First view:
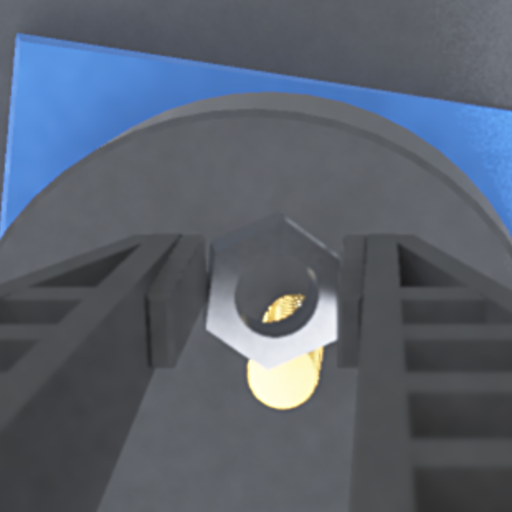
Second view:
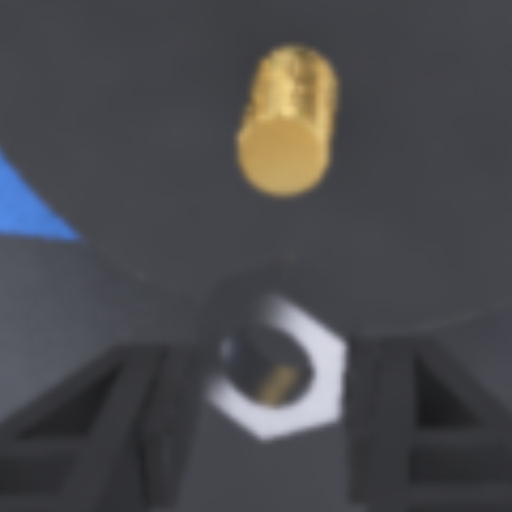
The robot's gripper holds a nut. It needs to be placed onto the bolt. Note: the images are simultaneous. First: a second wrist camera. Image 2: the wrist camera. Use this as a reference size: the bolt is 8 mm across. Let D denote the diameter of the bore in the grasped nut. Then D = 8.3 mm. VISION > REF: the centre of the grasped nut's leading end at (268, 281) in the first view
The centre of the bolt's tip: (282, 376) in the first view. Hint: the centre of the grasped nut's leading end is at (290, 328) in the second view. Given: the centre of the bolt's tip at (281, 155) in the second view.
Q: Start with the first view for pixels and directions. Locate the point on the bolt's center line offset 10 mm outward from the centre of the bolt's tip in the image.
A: (273, 411)
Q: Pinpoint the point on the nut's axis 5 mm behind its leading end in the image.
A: (274, 292)
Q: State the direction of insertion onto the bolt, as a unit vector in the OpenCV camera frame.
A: [0.00, -0.18, 0.98]
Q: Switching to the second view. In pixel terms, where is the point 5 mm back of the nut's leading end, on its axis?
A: (274, 356)
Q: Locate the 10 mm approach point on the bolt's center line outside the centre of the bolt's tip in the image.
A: (272, 197)
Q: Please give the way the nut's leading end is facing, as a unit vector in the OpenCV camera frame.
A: [0.19, -0.51, 0.84]
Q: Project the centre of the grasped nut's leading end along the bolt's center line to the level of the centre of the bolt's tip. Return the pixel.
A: (296, 291)
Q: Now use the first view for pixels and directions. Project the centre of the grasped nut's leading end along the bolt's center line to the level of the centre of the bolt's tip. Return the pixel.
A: (275, 262)
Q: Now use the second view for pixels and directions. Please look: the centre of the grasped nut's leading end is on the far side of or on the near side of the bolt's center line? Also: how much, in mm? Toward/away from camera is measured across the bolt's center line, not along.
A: Far side, 12.7 mm
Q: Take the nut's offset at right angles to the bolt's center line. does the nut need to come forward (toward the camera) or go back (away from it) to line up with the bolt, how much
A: forward, 12.7 mm
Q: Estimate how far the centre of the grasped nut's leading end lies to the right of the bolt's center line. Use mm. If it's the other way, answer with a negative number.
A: 3.5
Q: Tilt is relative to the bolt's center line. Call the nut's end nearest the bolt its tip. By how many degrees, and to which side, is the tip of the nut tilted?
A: 12° to the right
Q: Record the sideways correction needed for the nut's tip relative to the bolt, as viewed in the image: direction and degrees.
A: Left, 12°
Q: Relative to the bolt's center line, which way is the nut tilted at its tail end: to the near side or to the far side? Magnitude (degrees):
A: Far side, 6°
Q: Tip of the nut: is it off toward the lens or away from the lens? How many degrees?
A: Toward the lens, 6°
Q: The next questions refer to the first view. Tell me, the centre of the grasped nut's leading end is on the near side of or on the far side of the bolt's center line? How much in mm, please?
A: Near side, 12.5 mm
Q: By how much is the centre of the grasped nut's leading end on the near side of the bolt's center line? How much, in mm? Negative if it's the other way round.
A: 12.5
